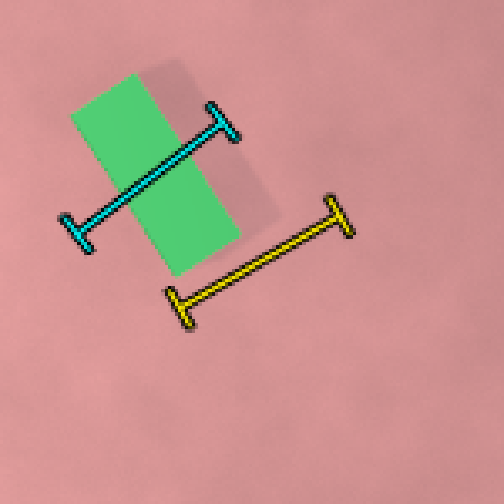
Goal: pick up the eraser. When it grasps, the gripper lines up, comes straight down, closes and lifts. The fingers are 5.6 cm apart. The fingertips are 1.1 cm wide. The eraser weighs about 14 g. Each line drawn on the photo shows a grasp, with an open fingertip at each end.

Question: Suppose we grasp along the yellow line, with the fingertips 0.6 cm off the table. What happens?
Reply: The fingers miss it, and close on air.
